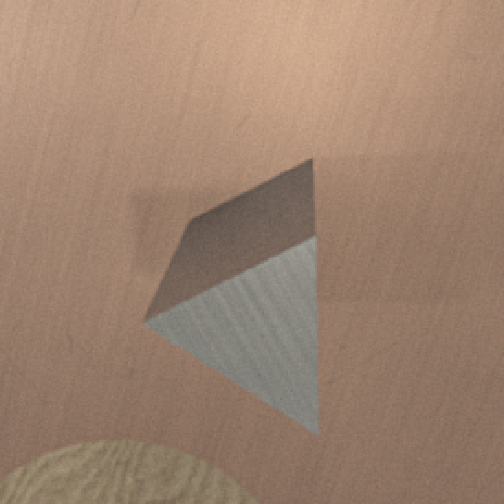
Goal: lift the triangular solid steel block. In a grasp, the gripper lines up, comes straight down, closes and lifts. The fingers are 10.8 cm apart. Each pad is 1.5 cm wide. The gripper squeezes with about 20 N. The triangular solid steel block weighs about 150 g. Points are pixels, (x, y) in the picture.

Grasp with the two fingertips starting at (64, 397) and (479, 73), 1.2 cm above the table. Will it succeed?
Yes
